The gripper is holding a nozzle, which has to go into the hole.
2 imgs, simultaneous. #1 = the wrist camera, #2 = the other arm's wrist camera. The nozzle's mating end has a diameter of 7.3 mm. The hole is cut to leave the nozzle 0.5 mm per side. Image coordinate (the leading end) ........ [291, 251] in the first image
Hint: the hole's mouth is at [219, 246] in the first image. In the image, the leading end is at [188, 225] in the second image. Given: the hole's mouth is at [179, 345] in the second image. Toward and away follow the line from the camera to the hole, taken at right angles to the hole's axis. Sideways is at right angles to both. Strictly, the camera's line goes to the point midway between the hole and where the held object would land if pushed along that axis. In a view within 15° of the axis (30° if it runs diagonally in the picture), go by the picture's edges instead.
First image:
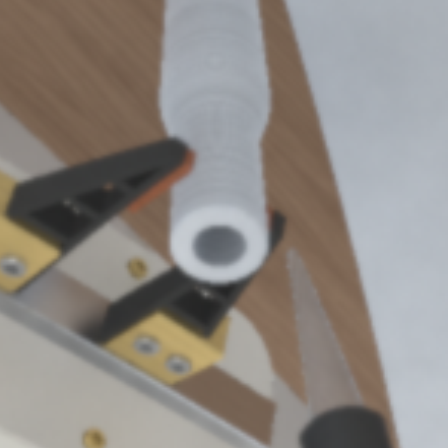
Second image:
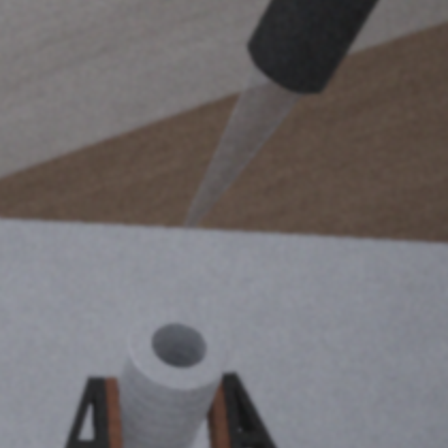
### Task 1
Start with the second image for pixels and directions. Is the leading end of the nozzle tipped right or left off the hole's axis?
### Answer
left

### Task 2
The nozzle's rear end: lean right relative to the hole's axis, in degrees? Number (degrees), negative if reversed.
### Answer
+16

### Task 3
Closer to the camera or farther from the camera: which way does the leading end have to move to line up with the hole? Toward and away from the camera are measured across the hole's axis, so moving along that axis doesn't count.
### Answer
closer

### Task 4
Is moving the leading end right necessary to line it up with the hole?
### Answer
yes

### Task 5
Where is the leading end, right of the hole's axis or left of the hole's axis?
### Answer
left

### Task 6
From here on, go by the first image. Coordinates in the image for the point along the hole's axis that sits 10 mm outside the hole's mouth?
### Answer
[220, 288]

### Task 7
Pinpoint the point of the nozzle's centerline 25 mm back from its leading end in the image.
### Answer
[335, 406]

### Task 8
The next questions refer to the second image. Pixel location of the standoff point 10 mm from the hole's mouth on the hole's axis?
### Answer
[192, 298]

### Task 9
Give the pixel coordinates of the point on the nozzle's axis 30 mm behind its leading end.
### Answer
[291, 55]

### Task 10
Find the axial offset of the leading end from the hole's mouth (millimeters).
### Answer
11.7 mm

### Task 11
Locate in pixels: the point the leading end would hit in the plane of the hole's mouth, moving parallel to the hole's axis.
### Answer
[174, 281]

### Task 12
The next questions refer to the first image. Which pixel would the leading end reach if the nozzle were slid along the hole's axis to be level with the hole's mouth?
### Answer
[286, 203]

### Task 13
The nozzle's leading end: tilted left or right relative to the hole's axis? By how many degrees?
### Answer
left, 9 degrees

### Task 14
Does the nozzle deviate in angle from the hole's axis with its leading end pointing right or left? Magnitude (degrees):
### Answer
left, 9 degrees
